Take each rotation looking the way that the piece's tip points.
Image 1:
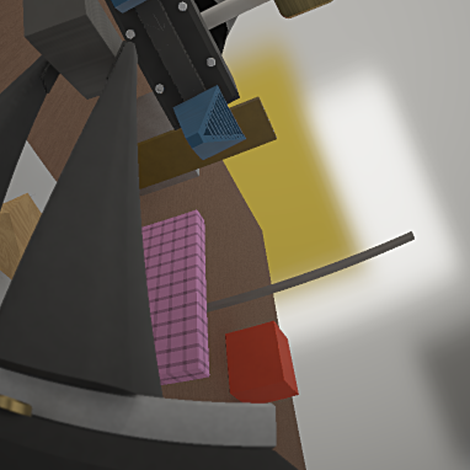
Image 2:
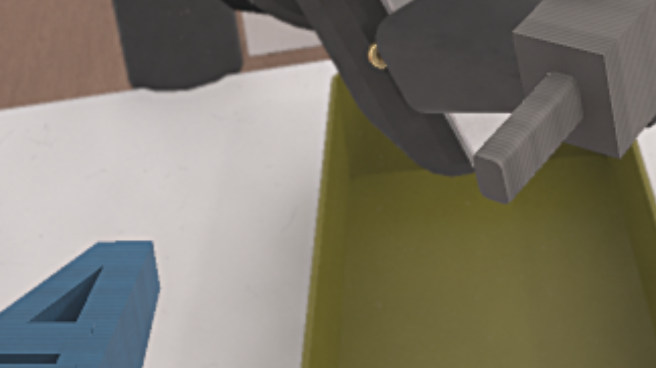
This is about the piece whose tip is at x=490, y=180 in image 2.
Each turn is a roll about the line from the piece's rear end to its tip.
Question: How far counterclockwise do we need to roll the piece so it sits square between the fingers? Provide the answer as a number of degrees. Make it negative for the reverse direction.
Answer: -19.0
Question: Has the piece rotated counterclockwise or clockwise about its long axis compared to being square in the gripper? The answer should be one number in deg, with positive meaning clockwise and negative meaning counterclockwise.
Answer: -19.0
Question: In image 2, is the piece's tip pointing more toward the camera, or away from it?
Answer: Toward
